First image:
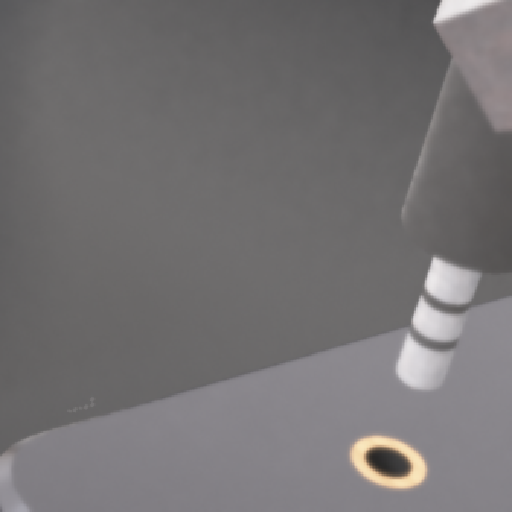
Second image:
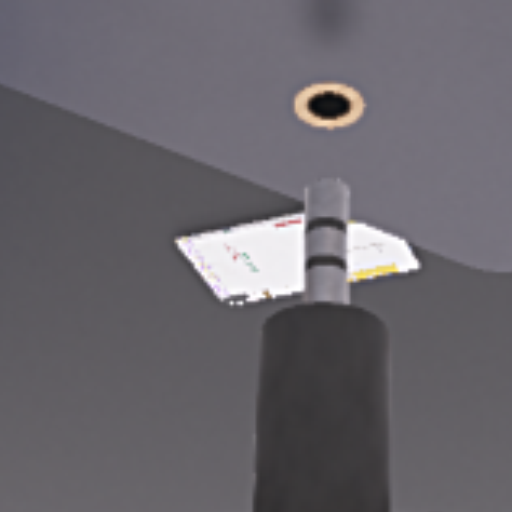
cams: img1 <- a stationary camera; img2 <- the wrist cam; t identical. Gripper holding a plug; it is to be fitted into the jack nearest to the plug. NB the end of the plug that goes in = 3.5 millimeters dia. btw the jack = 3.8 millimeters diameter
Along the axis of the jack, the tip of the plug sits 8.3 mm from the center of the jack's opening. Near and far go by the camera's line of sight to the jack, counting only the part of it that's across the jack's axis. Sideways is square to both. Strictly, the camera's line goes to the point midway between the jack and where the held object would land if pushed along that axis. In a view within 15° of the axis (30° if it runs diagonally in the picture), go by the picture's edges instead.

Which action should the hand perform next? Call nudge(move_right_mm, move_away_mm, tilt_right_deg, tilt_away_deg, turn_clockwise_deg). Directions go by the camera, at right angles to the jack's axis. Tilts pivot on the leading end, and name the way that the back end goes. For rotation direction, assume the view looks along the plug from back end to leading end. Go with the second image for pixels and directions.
nudge(0.1, 0.1, 0, 0, 0)
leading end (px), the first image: [418, 379]
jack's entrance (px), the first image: [388, 462]
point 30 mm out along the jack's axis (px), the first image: [497, 144]
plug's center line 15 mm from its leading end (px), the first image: [473, 220]
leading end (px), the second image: [327, 186]
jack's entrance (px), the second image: [329, 105]
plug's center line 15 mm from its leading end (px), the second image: [324, 348]
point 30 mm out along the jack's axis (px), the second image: [324, 428]
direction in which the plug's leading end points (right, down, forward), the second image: [0.00, -0.83, 0.56]
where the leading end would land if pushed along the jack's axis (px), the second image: [328, 104]
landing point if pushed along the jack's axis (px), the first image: [389, 462]
